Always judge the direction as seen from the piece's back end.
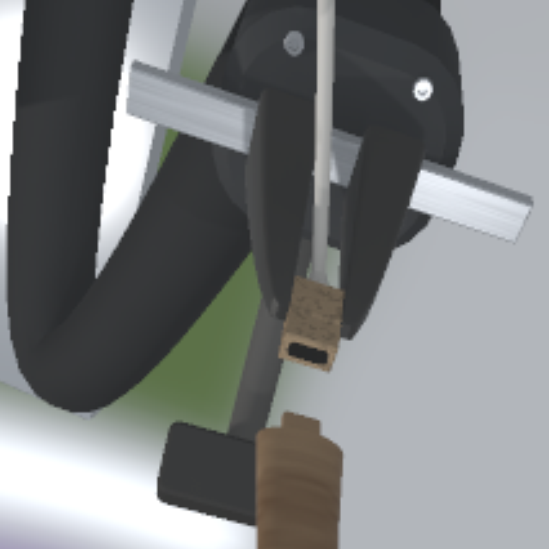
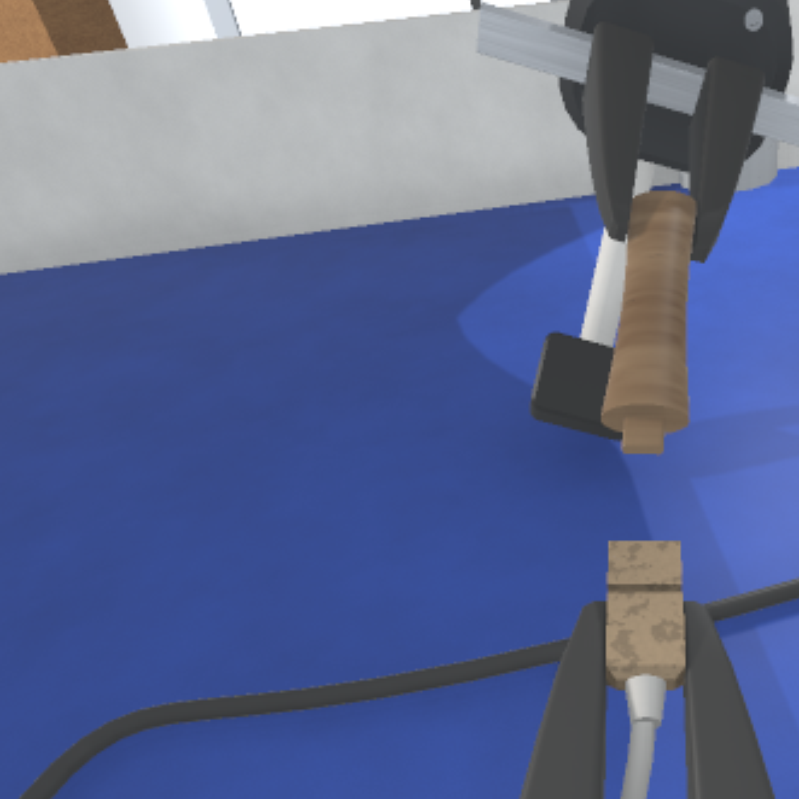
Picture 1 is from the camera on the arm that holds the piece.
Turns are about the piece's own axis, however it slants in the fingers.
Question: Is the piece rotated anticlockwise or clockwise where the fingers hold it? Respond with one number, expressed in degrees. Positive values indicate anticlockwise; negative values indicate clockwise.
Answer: -16

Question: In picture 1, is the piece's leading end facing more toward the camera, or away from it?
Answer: Away

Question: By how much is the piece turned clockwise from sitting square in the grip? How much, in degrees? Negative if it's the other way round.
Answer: 16
